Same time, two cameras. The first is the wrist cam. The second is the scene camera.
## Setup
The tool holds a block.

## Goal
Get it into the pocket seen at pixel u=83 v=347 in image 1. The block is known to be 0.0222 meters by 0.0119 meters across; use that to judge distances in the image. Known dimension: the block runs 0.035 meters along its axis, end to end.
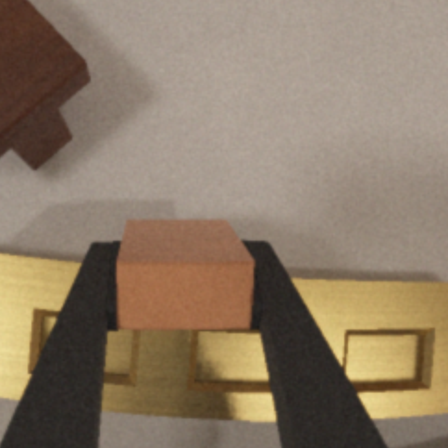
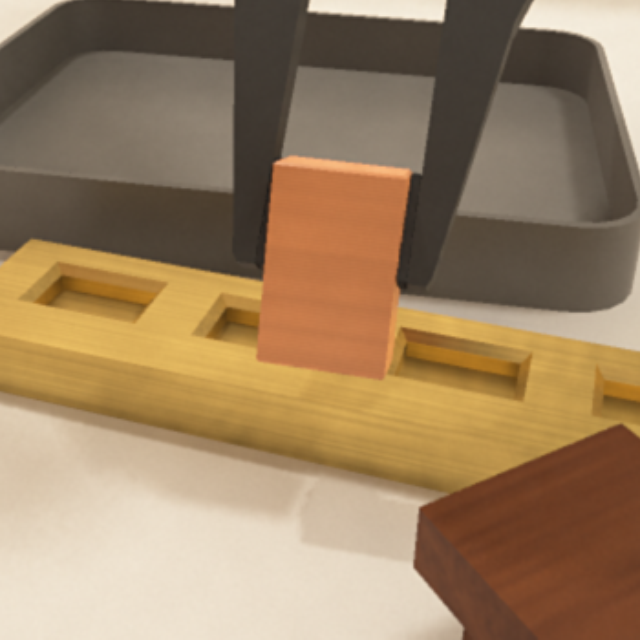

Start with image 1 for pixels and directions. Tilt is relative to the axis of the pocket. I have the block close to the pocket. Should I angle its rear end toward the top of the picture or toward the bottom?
Top
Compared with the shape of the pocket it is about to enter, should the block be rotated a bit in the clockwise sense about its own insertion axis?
Yes
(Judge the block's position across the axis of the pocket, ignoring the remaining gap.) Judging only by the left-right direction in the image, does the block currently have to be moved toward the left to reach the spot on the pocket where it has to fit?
Yes
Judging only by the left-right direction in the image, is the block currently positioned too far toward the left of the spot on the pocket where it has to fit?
No
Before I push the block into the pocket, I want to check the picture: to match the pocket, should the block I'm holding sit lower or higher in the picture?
lower
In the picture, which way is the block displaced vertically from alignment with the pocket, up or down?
Up
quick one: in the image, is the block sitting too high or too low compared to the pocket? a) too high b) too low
a
